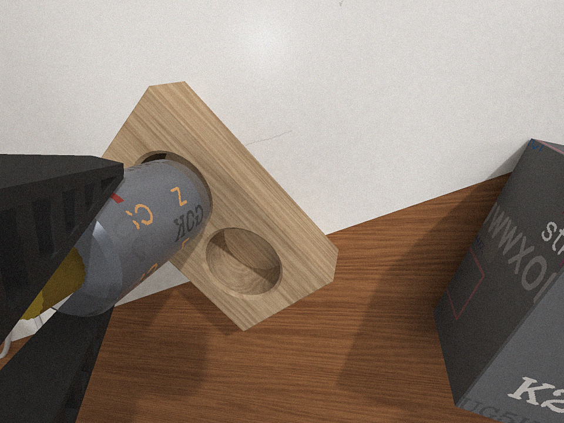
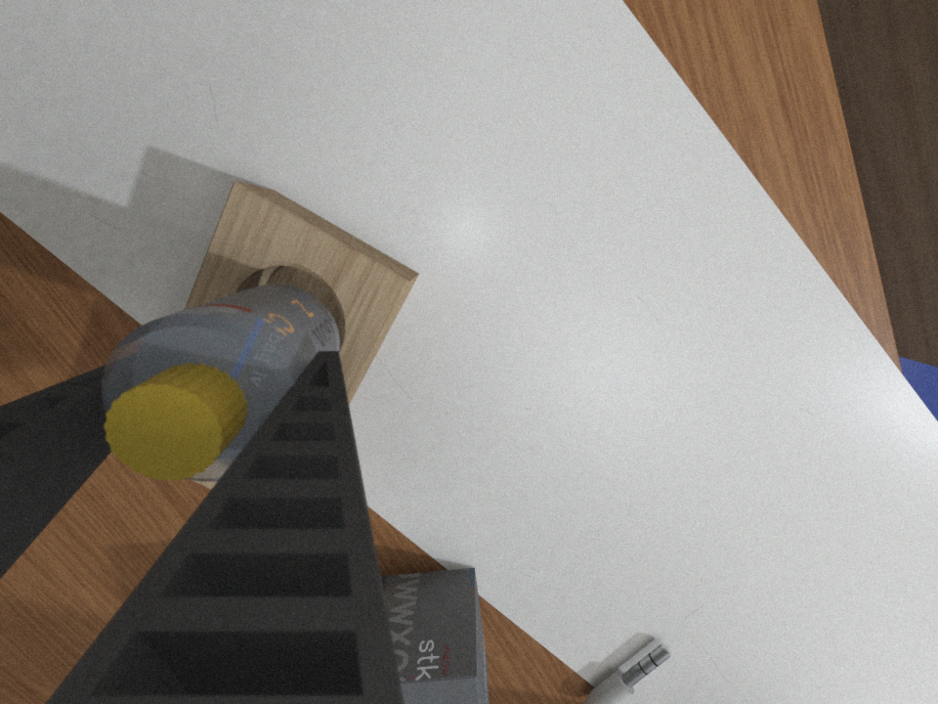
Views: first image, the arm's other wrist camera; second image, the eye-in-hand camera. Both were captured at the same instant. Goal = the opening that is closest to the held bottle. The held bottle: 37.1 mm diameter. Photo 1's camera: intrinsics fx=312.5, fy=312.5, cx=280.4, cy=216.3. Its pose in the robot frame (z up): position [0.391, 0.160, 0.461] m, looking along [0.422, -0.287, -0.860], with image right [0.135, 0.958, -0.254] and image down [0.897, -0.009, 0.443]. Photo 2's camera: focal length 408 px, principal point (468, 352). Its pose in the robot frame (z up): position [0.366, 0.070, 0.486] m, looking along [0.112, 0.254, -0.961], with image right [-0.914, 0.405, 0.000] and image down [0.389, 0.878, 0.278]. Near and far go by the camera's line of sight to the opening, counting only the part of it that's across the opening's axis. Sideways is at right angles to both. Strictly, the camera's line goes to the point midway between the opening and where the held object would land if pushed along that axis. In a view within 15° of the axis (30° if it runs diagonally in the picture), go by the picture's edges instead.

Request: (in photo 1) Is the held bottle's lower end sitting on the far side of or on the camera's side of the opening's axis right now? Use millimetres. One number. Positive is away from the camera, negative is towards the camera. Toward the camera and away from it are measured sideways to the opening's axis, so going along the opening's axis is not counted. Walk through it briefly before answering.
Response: Photo 1: leading end at (172, 201), opening at (170, 195)
Photo 2: leading end at (283, 338), opening at (285, 322)
Let g be the gap along the axis, d the offset away from photo 1's camera, and s the offset downward in photo 1
s ≈ 2.5 mm
In photo 1 it looks 0.9 mm out along the axis: 0.66 g + 0.75 d - 0.01 s = 0.9
In photo 2 it looks 4.6 mm across the axis (down is positive): -0.89 d + 0.45 s = 4.6
Solving: g = 5.8 mm, d = -3.9 mm
So: -3.9
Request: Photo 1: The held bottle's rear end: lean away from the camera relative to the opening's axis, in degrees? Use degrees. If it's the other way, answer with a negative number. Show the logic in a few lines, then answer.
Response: If it were straight, the held bottle would be seen about 41° from end-on
It's seen about 36° from end-on
Its rear end leans 41 - 36 = 5° towards the camera, so its leading end points away from the camera
So: -5
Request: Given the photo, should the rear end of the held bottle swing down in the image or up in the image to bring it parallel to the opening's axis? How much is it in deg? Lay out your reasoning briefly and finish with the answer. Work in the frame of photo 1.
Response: Leading end at (172, 201)
50 mm back along its center line: (78, 250)
If it were straight, that would be at (79, 268)
The difference has a component of 15.9 px up in the image
At about 3.57 px/mm, that's 15.9 / 3.57 = 4.5 mm
Its rear end leans asin(4.5 / 50) = 5° that way, so its leading end points down in the image
So: down, 5°
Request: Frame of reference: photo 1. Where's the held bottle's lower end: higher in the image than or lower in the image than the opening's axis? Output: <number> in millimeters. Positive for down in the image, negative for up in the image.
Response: 2.5
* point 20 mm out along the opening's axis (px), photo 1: (142, 214)
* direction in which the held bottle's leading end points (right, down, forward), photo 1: [0.22, -0.32, 0.92]
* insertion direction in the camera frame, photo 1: [0.25, -0.44, 0.86]
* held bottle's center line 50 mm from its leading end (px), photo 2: (215, 392)
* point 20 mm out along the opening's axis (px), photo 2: (256, 335)
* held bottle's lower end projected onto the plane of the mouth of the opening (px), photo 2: (290, 334)
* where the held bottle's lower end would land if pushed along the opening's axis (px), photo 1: (179, 196)
